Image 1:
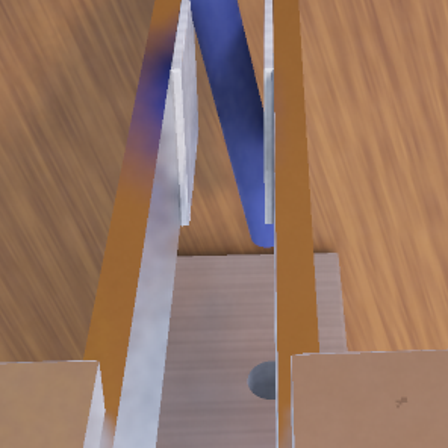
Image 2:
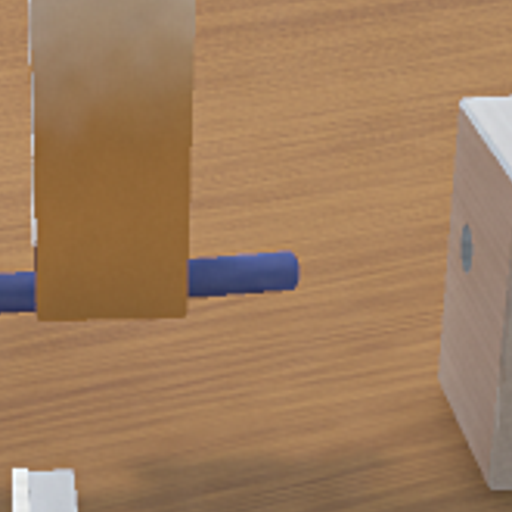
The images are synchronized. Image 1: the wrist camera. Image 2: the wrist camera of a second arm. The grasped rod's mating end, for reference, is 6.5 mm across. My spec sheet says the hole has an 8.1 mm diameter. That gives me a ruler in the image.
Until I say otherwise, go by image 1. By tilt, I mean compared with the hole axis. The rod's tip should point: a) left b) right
a
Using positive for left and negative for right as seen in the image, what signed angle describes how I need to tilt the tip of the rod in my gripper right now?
11°
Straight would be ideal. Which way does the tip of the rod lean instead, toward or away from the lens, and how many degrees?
Away from the lens, 3°
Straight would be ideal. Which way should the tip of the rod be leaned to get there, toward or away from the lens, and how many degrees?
Toward the lens, 3°
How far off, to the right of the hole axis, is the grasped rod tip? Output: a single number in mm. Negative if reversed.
0
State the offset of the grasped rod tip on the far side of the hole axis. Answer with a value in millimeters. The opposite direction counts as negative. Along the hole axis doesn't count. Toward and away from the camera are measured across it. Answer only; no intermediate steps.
3
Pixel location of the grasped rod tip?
(271, 234)
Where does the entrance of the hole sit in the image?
(272, 379)
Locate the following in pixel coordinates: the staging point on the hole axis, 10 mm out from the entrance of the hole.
(271, 335)
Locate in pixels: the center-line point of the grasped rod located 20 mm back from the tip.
(246, 133)
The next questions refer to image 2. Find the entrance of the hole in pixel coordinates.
(466, 248)
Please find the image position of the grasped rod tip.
(294, 270)
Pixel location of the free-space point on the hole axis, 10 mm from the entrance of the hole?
(407, 251)
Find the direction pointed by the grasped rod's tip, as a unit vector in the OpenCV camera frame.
[0.97, -0.10, 0.23]
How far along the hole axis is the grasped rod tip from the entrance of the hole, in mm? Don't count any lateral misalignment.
29 mm
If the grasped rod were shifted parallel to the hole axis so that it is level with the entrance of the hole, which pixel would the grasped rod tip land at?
(465, 262)
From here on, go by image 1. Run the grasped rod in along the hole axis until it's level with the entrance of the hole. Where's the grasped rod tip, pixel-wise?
(272, 367)
